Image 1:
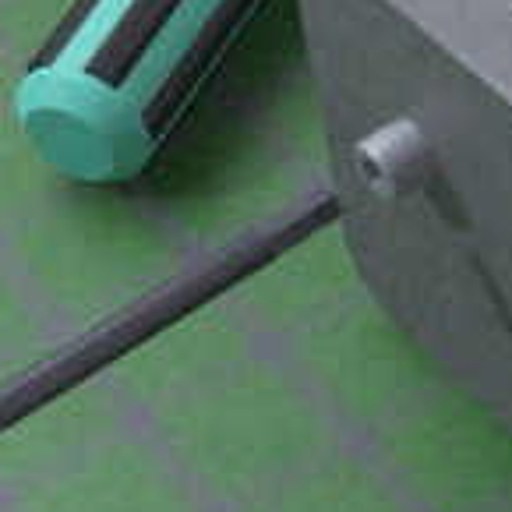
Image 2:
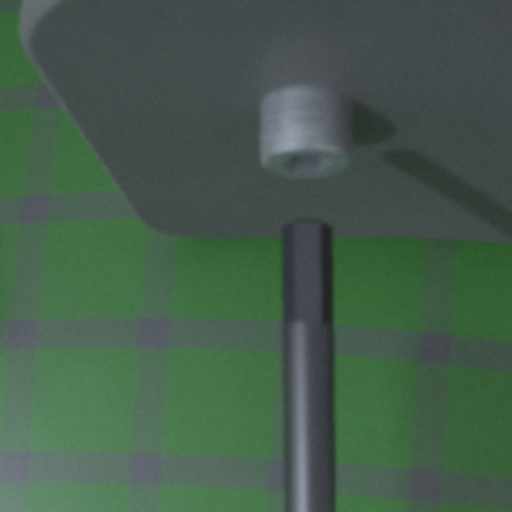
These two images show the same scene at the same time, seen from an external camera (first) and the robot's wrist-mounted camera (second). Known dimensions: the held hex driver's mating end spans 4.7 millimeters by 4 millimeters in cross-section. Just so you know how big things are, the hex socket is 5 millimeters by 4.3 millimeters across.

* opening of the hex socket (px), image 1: [373, 175]
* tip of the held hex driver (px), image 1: [331, 201]
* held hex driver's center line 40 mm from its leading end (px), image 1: [49, 377]
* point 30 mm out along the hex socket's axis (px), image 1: [168, 303]
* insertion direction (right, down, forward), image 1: [0.73, -0.52, 0.44]
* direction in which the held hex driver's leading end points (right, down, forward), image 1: [0.73, -0.52, 0.44]
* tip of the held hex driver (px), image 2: [307, 225]
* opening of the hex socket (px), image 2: [306, 164]
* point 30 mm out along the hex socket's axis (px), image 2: [309, 475]
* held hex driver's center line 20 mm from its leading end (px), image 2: [309, 434]
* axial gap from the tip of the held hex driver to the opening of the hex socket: 6.3 mm
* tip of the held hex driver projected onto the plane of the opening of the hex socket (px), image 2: [306, 164]
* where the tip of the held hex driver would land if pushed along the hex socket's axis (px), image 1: [373, 175]
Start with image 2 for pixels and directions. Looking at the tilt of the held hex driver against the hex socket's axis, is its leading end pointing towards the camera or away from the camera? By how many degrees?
0°
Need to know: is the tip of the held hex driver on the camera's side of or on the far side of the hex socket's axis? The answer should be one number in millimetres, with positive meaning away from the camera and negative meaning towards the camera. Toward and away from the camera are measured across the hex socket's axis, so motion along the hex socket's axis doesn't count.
0.0
